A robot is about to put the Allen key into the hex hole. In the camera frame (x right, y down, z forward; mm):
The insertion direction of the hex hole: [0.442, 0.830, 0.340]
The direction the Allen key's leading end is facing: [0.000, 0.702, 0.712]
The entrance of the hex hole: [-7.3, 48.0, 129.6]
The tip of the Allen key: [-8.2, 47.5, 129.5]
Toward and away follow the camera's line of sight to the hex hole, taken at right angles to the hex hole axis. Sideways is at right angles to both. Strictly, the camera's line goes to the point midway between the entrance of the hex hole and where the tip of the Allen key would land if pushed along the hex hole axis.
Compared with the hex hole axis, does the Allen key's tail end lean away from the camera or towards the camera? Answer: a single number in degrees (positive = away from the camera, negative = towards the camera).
-33

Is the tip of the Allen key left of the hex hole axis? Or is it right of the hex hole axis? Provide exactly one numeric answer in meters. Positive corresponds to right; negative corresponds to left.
-0.0006

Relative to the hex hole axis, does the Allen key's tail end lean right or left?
right
